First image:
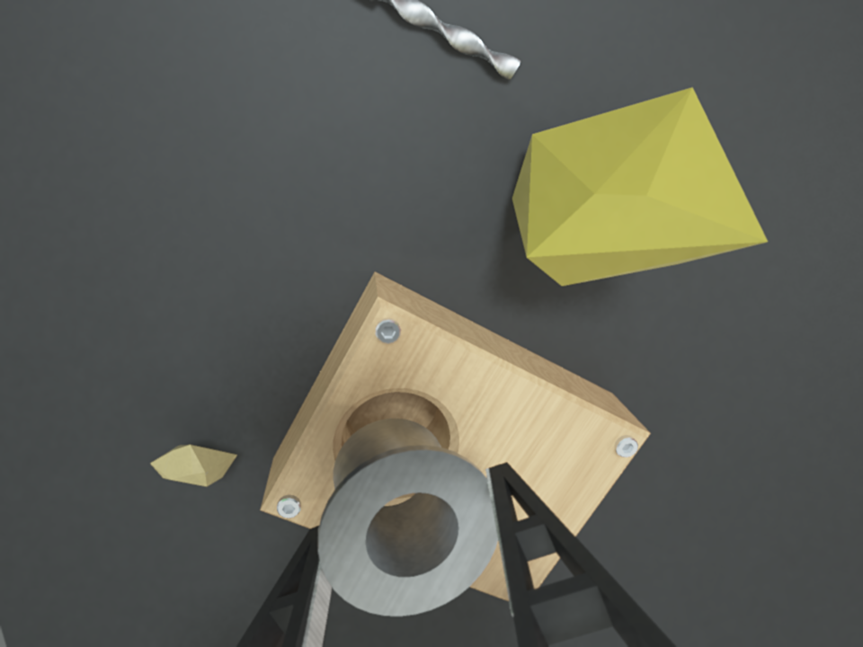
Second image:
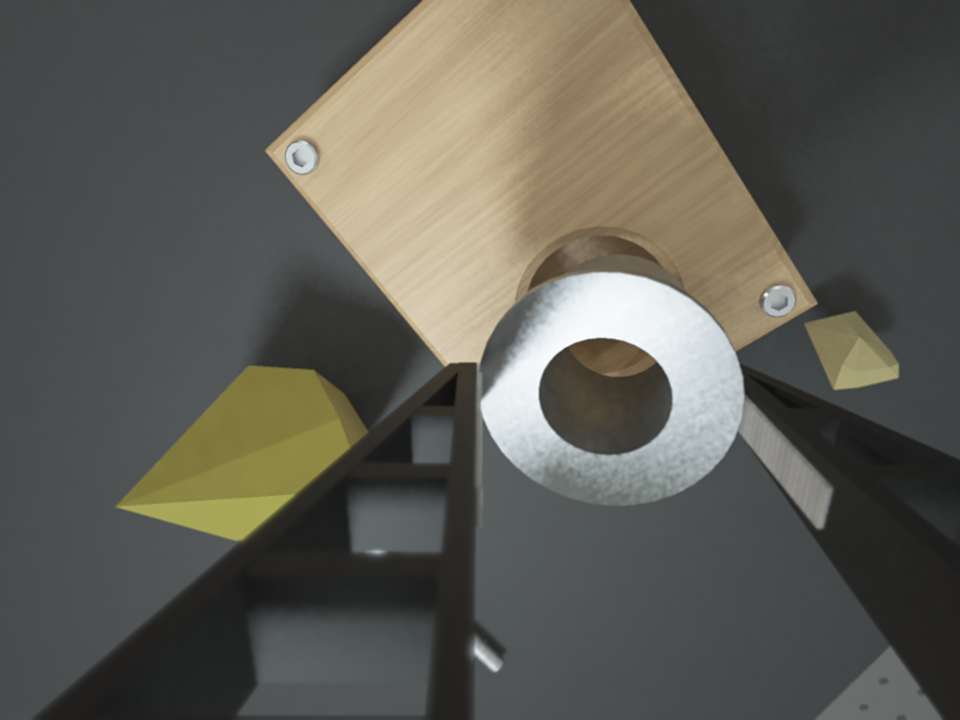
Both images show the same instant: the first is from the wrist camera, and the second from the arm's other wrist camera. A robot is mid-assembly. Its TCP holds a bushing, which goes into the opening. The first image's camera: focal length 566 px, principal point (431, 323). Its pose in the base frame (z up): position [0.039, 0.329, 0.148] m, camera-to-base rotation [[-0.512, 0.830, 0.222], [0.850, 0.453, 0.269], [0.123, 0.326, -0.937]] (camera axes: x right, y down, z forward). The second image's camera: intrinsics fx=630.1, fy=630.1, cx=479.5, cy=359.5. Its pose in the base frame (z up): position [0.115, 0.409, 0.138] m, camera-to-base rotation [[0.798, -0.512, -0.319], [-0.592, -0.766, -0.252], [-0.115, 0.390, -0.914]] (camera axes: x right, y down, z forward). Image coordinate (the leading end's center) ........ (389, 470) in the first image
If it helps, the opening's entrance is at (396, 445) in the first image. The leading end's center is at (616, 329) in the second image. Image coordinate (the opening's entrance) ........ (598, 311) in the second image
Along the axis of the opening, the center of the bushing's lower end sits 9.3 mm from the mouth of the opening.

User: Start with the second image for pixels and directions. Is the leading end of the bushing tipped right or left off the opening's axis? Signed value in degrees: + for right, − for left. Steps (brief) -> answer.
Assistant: Leading end at (616, 329)
20 mm back along its center line: (606, 380)
If it were straight, that would be at (627, 377)
The difference has a component of 21.1 px left
At about 7.15 px/mm, that's 21.1 / 7.15 = 3.0 mm
Its back end leans asin(3.0 / 20) = 9° that way, so its leading end points right
=> +9
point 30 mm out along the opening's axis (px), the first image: (406, 525)
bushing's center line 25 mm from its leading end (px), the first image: (412, 533)
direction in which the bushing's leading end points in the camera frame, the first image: [-0.24, -0.24, 0.94]
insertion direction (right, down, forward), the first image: [-0.12, -0.33, 0.94]
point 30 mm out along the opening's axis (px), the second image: (610, 378)
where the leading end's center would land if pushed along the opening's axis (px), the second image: (612, 311)
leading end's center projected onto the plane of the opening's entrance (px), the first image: (387, 449)
